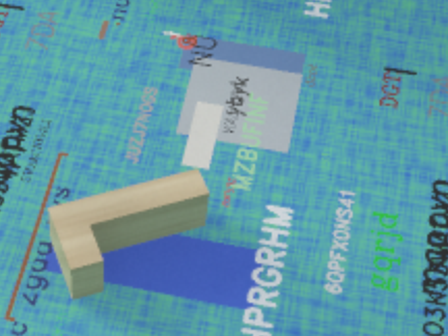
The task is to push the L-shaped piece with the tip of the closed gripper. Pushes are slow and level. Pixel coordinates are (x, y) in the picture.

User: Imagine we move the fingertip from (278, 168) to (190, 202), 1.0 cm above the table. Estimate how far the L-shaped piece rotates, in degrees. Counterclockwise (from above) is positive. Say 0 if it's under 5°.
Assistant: 0
